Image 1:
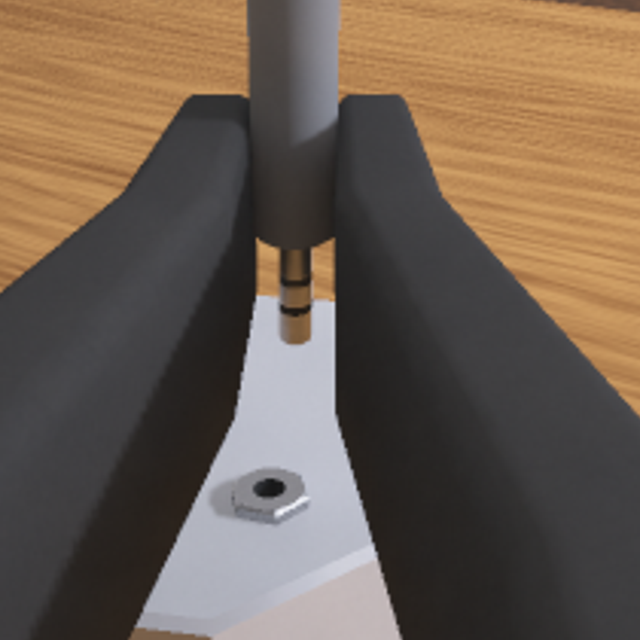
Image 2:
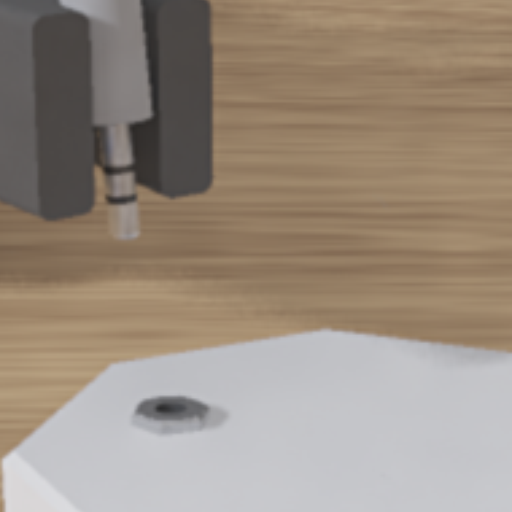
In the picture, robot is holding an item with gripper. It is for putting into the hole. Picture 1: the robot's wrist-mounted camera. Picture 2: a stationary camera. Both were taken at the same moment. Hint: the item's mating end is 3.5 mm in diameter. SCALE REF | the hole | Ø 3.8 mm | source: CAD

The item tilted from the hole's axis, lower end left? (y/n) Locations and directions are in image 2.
No
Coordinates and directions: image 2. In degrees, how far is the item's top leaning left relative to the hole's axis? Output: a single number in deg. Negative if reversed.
4
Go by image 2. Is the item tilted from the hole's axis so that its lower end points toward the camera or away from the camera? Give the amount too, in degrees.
Toward, 5°
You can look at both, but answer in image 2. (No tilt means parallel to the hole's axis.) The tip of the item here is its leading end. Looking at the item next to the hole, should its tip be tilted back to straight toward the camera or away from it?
Its tip should be tilted back away from the camera.
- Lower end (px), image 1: (295, 339)
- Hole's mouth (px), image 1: (269, 488)
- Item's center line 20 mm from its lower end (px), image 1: (294, 176)
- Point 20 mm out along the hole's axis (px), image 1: (265, 336)
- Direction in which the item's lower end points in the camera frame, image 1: [-0.01, 0.90, 0.43]
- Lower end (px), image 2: (125, 236)
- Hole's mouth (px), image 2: (170, 408)
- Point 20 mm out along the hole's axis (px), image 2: (167, 250)
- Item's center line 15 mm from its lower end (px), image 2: (111, 109)
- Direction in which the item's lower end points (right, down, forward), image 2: [0.02, 0.95, 0.32]
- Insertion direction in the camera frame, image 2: [-0.08, 0.92, 0.38]
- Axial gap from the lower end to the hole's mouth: 21.4 mm
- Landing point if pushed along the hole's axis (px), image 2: (129, 406)
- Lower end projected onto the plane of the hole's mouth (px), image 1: (298, 505)
